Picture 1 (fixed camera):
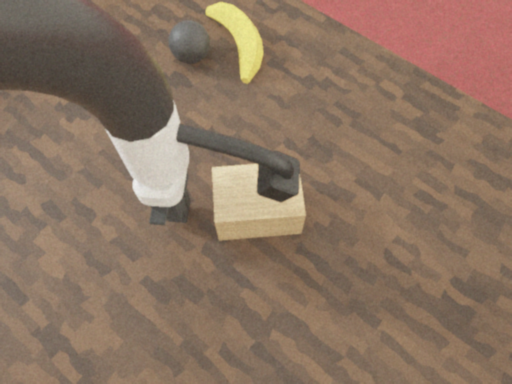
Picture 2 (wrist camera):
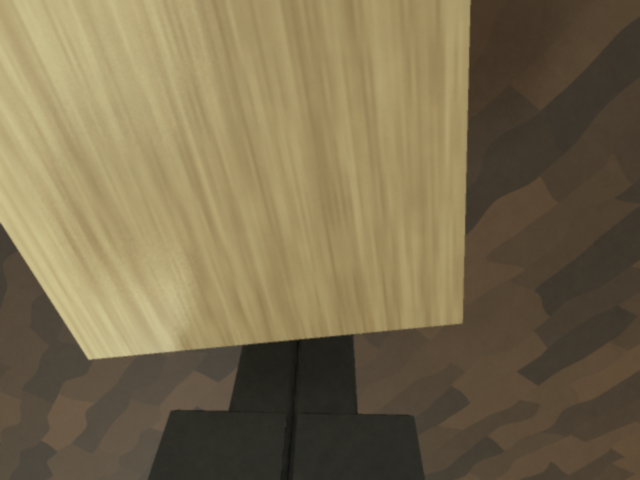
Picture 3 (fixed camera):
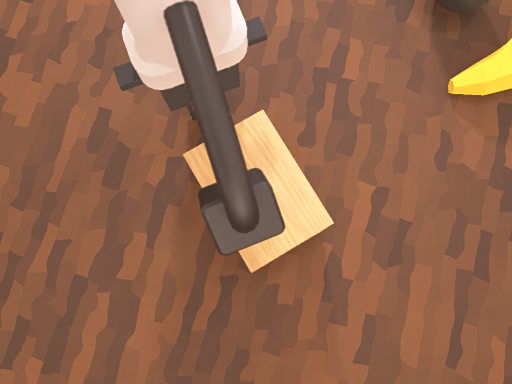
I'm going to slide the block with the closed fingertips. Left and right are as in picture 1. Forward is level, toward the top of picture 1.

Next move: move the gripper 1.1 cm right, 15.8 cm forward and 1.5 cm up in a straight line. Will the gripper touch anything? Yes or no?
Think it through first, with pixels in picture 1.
Path of the gripper's tip: (179, 210) to (196, 80)
Height above the table: 0.8 cm to 2.3 cm
Nothing is in the way.
Answer: No
